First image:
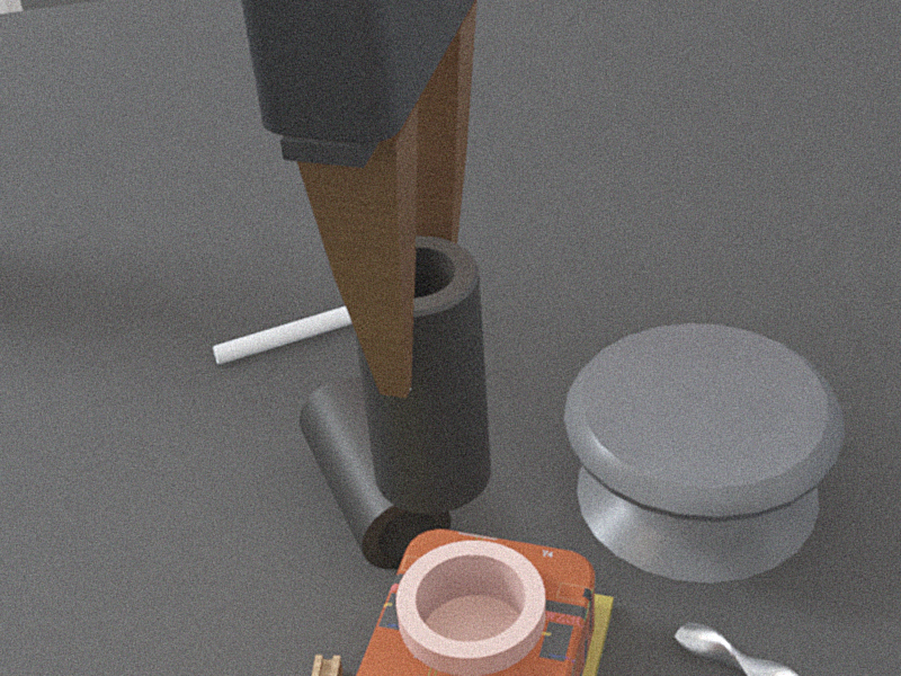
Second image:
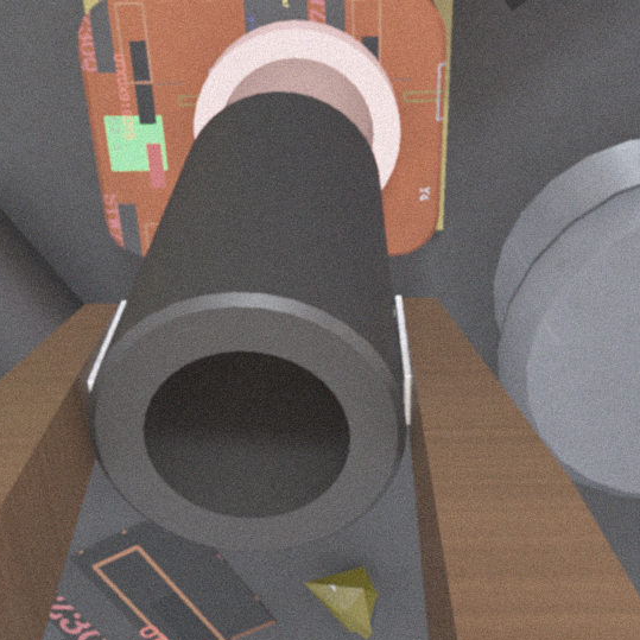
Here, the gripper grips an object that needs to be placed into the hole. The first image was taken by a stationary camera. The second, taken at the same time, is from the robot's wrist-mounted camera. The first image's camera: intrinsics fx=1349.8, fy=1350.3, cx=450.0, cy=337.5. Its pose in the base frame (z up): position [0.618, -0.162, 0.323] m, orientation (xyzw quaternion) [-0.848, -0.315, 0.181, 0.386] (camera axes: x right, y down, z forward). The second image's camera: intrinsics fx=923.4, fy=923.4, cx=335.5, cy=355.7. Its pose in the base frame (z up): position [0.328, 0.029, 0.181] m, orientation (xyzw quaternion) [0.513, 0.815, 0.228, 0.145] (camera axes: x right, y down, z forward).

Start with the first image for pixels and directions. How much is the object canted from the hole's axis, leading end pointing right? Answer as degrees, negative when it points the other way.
0
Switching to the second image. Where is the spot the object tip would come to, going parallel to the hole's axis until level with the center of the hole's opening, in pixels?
[295, 100]
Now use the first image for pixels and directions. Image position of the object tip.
[433, 470]
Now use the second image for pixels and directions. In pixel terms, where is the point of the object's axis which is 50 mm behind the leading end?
[264, 315]
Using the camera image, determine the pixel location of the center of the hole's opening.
[297, 136]
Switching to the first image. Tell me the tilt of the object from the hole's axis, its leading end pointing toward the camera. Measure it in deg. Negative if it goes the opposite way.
0
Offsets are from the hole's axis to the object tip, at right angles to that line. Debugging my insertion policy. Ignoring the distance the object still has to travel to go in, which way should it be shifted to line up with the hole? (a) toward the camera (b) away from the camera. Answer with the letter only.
a
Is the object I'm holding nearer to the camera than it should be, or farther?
It's farther than it should be.
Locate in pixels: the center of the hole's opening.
[470, 596]
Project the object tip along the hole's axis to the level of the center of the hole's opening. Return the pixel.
[445, 592]
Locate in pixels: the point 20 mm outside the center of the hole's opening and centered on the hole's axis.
[467, 558]
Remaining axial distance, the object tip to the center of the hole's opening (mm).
60.9 mm
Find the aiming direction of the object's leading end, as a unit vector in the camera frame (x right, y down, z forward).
[0.06, 0.77, 0.64]
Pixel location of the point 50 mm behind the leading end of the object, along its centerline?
[421, 352]
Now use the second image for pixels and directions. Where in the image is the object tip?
[282, 189]
